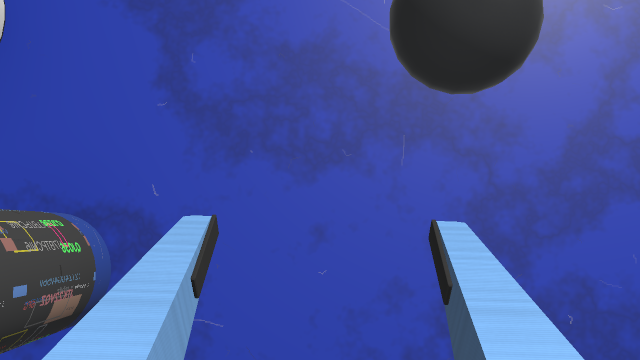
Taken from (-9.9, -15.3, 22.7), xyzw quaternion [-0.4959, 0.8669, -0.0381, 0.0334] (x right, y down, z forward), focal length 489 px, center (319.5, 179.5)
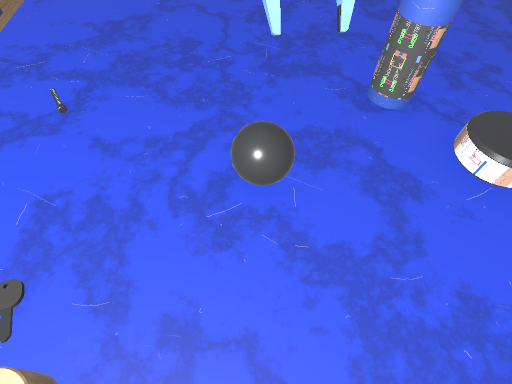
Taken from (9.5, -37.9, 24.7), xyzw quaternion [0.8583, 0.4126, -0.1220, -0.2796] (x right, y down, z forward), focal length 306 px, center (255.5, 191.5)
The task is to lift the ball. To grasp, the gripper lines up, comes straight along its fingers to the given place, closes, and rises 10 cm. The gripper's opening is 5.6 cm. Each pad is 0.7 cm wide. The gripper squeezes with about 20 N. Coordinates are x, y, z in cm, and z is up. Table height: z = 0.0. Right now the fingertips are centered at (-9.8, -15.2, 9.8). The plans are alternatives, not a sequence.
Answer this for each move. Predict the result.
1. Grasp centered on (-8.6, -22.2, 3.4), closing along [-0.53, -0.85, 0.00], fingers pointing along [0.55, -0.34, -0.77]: The fingers miss it, and close on air.
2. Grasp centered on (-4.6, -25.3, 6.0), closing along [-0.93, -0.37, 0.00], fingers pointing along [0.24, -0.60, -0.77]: It slips out as the fingers close.
